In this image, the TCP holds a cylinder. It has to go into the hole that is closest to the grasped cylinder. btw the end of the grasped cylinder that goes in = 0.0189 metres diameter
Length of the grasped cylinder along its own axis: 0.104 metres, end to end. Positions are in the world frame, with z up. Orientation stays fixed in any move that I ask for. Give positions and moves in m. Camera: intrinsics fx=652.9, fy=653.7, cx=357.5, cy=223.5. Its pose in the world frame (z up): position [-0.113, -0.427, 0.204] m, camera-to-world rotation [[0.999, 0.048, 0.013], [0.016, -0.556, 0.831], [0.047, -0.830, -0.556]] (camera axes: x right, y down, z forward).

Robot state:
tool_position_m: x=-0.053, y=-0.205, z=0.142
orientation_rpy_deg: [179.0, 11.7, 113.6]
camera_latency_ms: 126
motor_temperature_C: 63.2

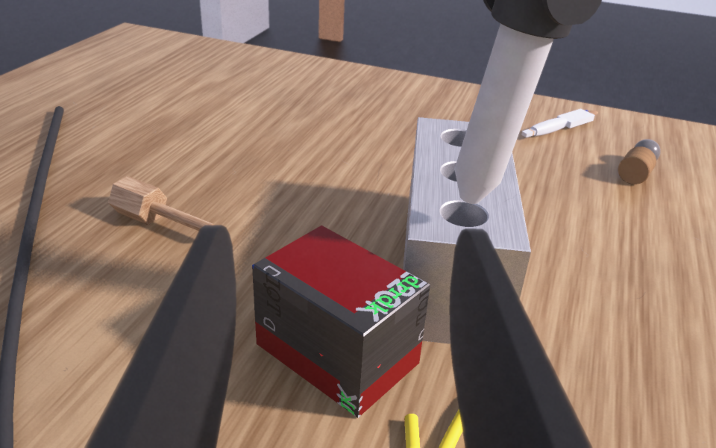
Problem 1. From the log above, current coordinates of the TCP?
x=-0.053, y=-0.205, z=0.142
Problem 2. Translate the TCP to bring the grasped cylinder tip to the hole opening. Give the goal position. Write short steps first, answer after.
Now at x=-0.053, y=-0.205, z=0.142
Move by x=0.000, y=0.008, z=-0.012
x: -0.053 + 0.000 = -0.053
y: -0.205 + 0.008 = -0.197
z: 0.142 - 0.012 = 0.130
Final answer: x=-0.053, y=-0.197, z=0.130
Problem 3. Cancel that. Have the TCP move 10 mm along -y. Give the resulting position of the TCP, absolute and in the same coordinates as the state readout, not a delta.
x=-0.053, y=-0.215, z=0.142
